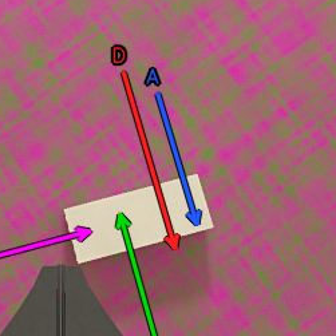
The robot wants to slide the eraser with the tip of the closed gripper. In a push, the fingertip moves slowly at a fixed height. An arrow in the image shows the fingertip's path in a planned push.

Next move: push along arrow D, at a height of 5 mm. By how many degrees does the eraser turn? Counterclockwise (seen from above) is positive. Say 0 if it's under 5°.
-57
